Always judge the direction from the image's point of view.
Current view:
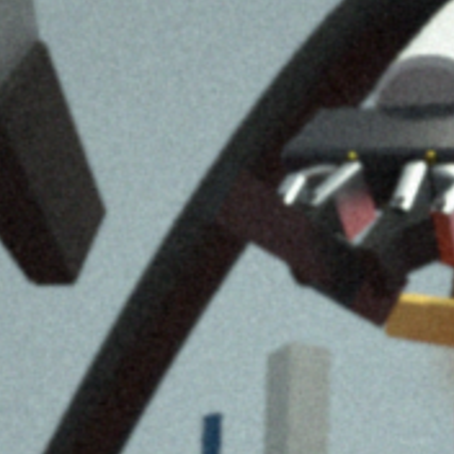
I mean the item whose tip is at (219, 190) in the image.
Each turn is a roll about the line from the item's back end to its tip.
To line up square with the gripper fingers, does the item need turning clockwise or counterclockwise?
counterclockwise

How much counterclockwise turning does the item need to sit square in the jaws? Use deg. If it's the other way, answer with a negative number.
18.5
